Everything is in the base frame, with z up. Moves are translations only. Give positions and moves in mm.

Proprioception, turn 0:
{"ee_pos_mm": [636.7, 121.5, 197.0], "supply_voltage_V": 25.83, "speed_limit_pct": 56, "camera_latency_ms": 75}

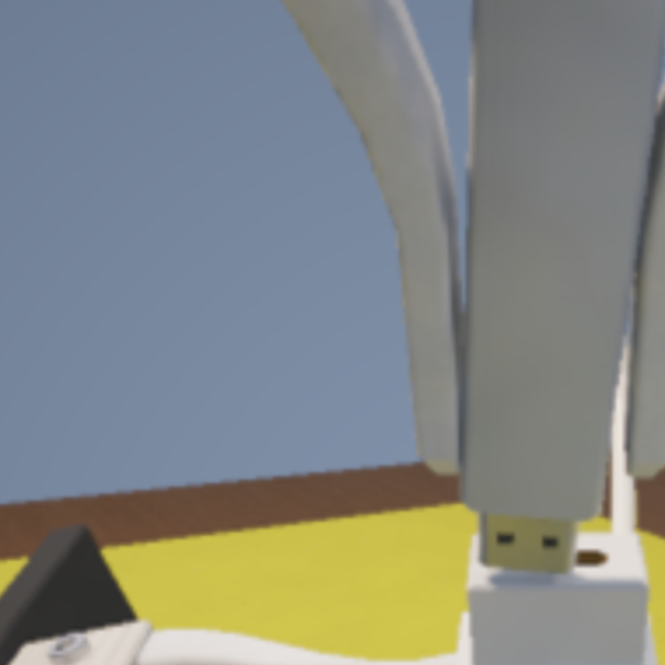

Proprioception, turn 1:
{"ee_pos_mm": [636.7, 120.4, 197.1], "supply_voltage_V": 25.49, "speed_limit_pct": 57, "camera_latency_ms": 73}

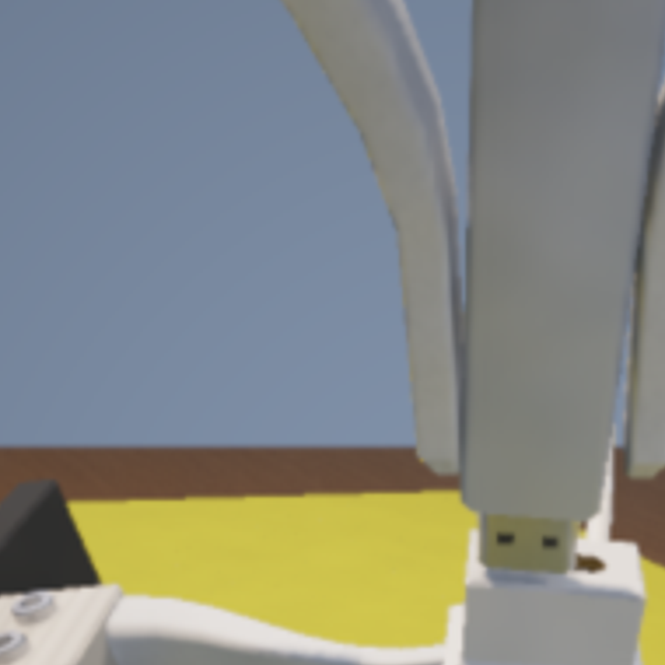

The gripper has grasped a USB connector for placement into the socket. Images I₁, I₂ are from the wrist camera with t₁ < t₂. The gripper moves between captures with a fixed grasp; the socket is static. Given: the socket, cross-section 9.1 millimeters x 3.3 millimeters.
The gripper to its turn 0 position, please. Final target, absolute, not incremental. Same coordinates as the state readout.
[636.7, 121.5, 197.0]
